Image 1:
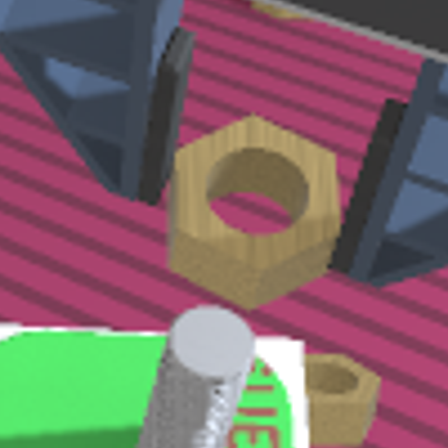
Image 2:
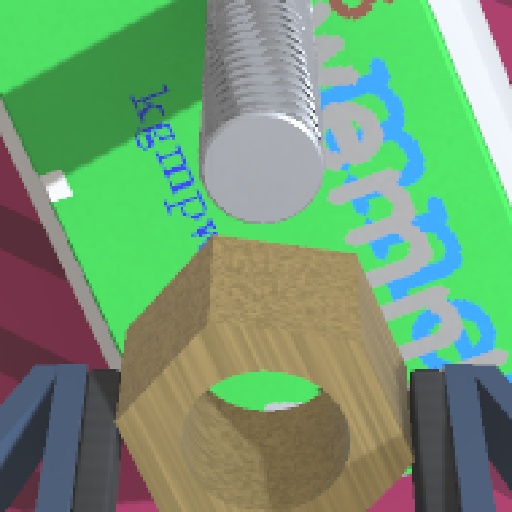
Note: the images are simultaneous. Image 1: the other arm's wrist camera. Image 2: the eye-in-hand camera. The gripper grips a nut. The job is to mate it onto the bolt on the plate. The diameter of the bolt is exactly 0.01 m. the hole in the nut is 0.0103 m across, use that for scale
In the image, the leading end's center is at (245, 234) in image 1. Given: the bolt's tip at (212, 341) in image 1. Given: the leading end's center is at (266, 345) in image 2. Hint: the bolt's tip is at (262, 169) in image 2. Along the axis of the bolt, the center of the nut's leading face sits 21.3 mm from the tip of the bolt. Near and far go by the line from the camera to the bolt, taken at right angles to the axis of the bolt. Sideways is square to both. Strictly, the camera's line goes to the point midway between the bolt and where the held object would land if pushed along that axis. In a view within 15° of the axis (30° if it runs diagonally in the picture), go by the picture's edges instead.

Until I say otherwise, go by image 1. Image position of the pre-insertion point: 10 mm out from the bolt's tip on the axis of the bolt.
(227, 292)
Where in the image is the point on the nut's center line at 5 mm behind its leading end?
(252, 209)
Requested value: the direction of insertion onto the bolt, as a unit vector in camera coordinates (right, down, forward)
[0.01, 0.53, 0.85]
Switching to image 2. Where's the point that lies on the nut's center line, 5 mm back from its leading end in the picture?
(266, 400)
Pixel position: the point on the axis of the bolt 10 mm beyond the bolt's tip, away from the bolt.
(264, 244)
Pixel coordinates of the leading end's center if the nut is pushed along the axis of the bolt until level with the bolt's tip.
(262, 170)
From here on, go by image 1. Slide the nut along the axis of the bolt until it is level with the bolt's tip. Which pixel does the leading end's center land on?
(212, 341)
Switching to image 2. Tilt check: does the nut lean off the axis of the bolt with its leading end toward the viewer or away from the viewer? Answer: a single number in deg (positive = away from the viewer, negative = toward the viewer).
-4
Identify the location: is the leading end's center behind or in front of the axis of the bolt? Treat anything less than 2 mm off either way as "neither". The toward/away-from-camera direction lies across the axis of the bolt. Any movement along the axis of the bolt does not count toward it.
neither
